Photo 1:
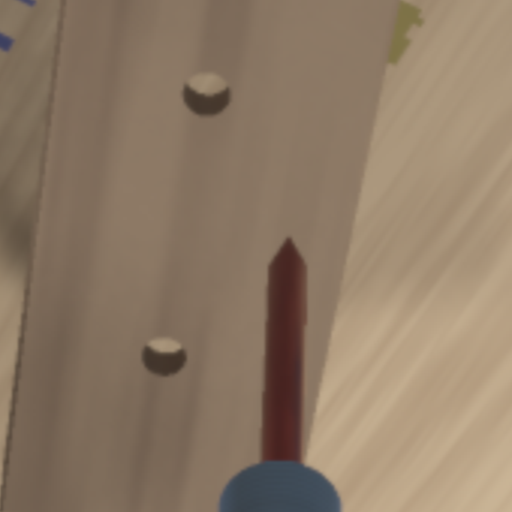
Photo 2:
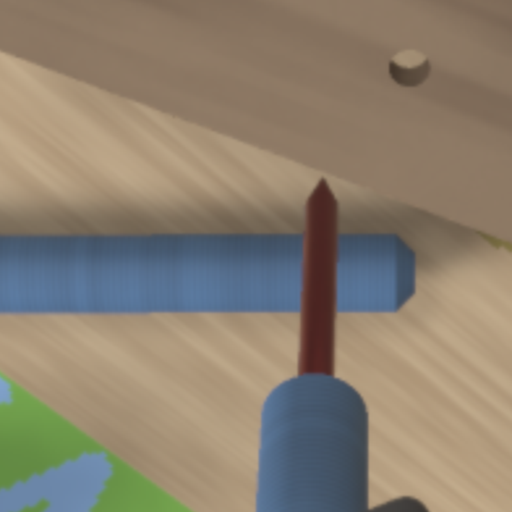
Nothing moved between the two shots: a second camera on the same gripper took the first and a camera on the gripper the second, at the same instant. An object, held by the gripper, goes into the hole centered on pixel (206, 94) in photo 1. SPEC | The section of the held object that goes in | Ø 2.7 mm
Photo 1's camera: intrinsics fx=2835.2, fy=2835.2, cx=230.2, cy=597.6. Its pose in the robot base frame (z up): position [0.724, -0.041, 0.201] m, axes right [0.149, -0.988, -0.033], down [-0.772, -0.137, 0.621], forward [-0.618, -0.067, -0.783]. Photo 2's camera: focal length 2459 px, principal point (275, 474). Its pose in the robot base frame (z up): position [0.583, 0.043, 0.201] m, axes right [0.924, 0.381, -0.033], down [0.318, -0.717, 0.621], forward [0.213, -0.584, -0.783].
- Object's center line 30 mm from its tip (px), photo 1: (280, 494)
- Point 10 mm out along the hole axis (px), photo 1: (200, 165)
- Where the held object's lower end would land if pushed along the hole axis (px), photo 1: (291, 166)
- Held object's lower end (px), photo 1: (288, 239)
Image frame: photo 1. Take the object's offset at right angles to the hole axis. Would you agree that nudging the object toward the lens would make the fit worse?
No
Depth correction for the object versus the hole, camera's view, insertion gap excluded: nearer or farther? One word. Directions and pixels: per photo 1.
nearer
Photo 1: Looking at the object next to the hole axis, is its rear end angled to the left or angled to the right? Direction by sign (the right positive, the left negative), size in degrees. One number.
0
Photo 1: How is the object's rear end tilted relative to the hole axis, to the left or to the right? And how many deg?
0°
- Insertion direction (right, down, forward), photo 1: [0.03, -0.62, 0.78]
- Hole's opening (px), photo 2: (409, 68)
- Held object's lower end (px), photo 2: (322, 179)
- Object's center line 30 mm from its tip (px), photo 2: (315, 403)
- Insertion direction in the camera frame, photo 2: [0.03, -0.62, 0.78]
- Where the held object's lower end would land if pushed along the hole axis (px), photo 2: (324, 115)
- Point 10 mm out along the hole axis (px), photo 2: (411, 130)
